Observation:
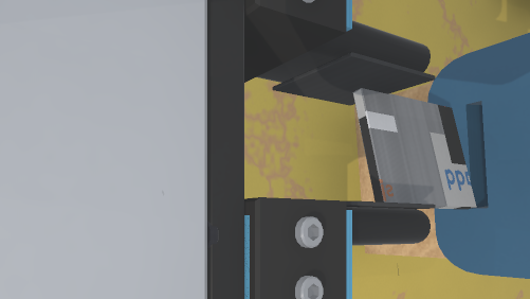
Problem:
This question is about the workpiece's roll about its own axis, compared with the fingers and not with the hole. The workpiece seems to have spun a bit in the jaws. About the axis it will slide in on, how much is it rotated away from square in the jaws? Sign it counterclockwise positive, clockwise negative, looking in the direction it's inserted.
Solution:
12°
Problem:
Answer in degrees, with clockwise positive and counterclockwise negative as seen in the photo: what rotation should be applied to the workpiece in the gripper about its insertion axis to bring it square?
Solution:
+12°
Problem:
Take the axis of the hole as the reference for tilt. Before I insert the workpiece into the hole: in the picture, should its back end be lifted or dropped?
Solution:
Dropped
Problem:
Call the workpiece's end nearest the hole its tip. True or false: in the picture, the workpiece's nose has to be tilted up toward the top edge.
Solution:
True
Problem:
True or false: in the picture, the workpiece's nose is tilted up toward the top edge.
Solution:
False
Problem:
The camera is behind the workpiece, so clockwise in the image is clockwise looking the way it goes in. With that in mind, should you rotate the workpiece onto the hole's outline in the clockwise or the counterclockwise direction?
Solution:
Rotate it in the clockwise direction.
